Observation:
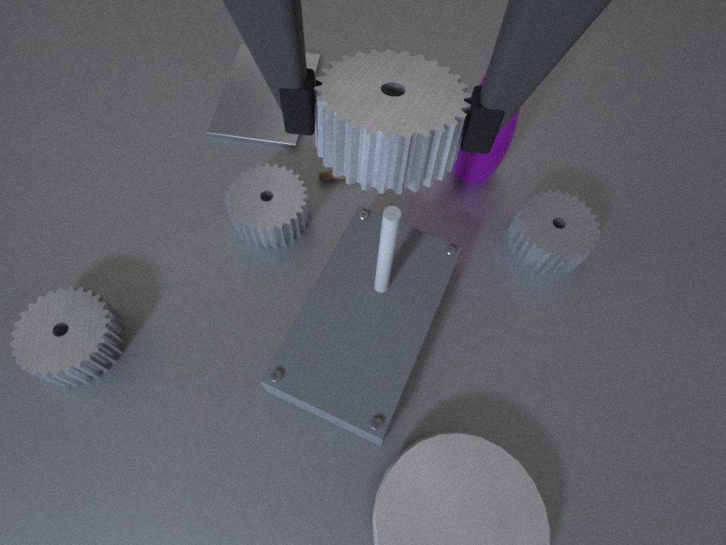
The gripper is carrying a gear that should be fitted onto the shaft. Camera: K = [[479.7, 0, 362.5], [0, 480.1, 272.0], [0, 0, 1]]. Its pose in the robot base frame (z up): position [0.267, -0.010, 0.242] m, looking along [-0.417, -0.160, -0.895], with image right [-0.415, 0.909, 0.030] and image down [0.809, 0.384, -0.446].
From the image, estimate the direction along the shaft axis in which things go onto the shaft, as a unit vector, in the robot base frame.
[0.00, 0.00, -1.00]

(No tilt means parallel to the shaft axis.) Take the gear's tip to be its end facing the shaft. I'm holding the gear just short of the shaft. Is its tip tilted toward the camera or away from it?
Toward the camera.

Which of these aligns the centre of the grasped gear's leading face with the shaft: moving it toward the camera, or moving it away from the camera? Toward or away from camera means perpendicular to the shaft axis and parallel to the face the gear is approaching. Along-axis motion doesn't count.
Toward

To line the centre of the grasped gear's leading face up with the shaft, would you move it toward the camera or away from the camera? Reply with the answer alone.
Toward

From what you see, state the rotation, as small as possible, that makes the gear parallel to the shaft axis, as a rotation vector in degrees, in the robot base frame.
[-3, 11, 0]

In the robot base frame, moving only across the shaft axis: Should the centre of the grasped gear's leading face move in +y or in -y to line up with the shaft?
+y

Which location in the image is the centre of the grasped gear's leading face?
[386, 145]

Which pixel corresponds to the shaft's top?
[392, 213]

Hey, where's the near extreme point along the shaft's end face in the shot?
[391, 220]

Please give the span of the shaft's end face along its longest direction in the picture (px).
18 px

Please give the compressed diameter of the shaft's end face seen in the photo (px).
15 px

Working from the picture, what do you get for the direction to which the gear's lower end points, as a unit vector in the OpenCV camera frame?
[-0.06, 0.61, 0.79]

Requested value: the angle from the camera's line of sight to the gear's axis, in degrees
53°

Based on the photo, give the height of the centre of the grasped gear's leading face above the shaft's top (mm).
36 mm

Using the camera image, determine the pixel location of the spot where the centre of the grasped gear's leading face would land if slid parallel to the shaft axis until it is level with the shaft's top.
[379, 208]

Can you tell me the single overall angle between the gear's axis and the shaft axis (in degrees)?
11°
